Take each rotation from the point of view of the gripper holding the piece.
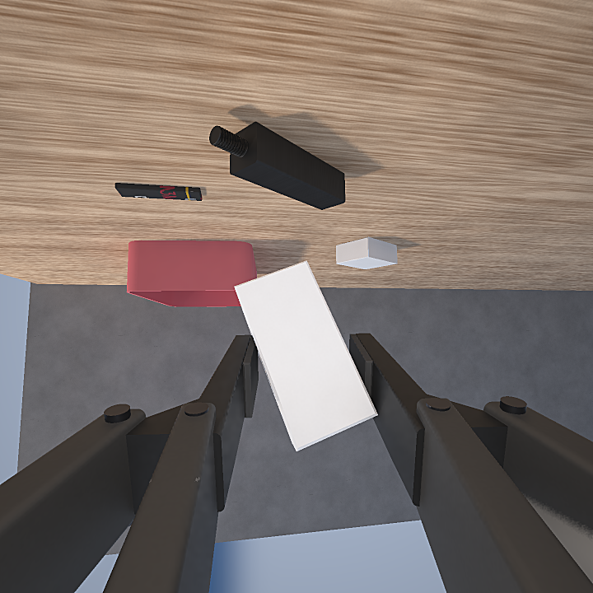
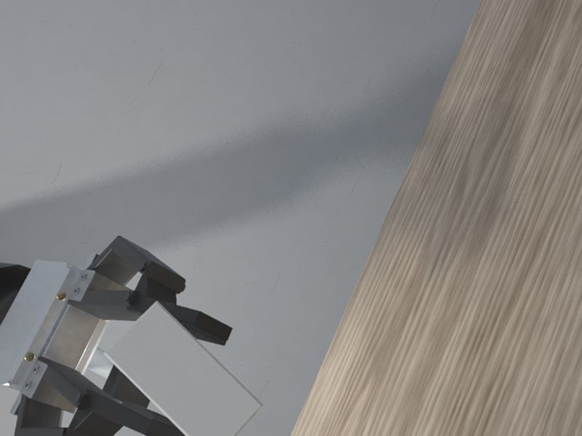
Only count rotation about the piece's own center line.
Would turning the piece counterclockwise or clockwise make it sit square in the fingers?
Clockwise
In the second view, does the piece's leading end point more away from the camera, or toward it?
Toward
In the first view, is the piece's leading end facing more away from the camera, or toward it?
Away
